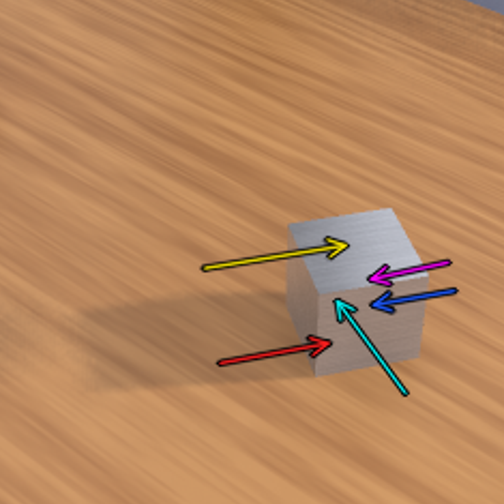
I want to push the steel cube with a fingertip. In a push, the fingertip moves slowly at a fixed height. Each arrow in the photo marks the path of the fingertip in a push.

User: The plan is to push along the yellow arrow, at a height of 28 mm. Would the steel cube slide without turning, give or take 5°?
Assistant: No.
